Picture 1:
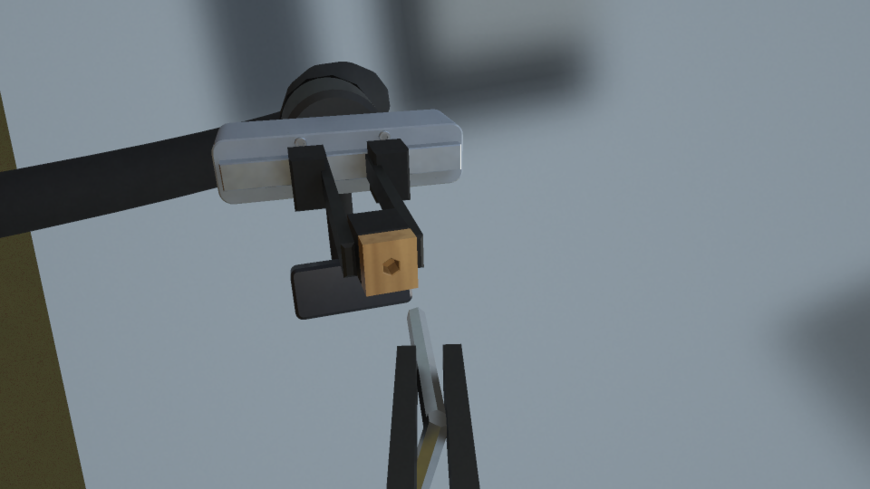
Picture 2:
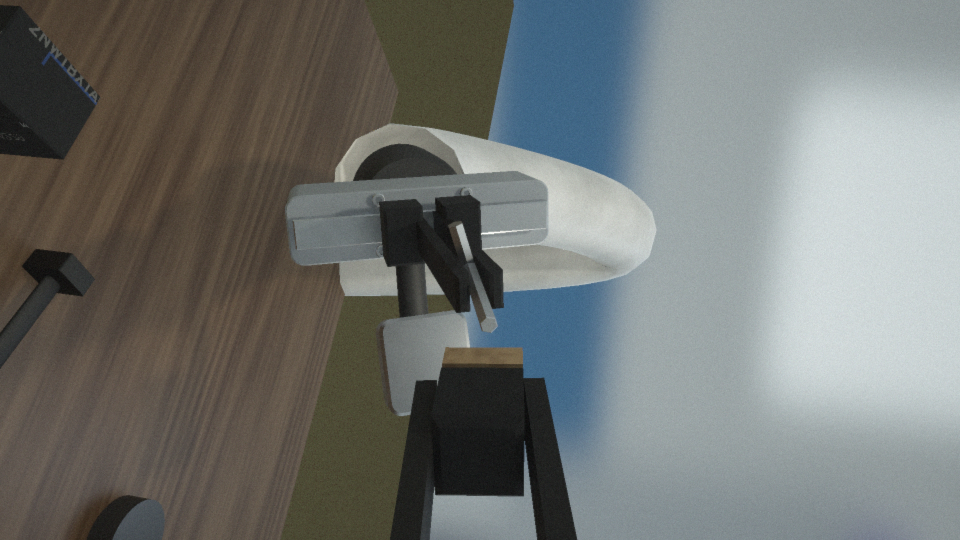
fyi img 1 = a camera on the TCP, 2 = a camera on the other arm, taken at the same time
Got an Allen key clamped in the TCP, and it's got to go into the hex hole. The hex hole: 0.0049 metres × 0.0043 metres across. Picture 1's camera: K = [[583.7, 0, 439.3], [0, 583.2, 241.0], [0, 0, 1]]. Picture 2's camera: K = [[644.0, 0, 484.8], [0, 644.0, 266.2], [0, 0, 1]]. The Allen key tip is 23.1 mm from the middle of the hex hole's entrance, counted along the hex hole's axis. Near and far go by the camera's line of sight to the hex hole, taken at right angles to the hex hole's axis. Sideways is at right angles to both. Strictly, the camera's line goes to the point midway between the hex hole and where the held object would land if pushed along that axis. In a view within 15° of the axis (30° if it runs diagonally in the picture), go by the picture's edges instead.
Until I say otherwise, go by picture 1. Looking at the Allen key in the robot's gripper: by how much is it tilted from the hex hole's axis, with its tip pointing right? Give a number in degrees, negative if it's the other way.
10.0
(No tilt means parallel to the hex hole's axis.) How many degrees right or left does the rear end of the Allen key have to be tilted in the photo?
10.0° right.
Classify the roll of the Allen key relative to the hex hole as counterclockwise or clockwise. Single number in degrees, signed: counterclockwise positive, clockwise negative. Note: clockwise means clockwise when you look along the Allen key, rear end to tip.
-15.0
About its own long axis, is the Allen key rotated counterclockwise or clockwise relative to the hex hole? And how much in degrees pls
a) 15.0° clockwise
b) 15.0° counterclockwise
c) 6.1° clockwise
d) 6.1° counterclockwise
a
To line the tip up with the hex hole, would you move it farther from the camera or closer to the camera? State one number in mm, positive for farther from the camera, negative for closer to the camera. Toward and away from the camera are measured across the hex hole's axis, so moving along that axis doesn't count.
-1.1
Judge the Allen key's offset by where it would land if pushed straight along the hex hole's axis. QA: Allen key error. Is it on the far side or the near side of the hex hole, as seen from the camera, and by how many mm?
Far side, 1.1 mm
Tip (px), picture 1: (415, 314)
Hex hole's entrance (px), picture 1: (391, 267)
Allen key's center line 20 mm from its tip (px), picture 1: (425, 367)
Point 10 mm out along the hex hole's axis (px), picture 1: (401, 284)
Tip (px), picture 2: (488, 325)
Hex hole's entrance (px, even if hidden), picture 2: (484, 383)
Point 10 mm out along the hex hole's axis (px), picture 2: (486, 358)
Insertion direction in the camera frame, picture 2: [-0.04, 0.34, -0.94]
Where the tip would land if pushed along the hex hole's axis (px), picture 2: (484, 377)
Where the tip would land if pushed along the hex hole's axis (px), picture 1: (391, 271)
